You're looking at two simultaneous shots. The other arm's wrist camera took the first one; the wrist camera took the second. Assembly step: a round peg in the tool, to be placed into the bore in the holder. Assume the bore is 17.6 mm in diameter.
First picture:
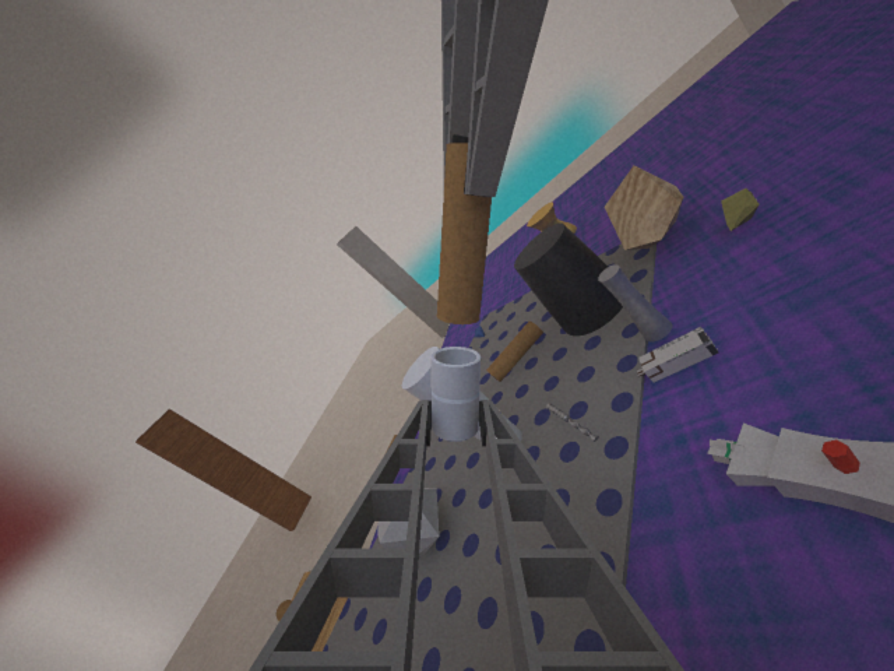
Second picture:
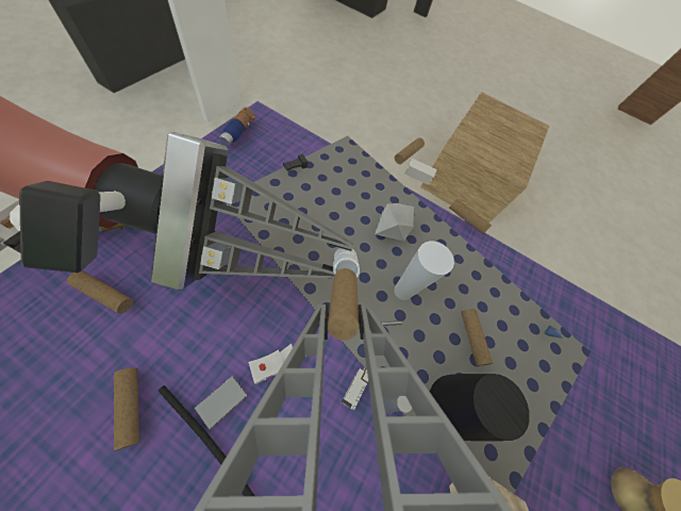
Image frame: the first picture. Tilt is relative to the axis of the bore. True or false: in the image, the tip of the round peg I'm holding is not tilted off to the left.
False
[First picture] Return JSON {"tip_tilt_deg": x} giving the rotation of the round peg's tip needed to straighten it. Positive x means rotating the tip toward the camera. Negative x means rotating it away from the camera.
{"tip_tilt_deg": 2}
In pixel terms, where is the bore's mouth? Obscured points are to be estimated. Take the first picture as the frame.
[455, 355]
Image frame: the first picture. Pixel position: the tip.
[458, 317]
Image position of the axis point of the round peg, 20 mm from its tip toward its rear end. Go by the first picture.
[462, 267]
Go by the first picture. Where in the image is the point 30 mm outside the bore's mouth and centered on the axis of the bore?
[456, 285]
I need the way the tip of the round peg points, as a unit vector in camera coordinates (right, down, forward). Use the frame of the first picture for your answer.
[-0.06, 0.93, 0.37]
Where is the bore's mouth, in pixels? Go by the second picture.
[346, 270]
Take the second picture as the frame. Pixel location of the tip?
[345, 279]
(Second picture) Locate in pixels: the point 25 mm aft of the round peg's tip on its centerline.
[344, 294]
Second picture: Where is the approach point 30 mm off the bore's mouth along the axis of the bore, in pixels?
[348, 285]
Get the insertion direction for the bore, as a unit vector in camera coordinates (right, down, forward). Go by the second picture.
[-0.01, -0.29, 0.96]
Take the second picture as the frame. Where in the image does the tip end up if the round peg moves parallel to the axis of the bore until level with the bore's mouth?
[344, 271]
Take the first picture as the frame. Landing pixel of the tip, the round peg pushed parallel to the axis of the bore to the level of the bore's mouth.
[457, 357]
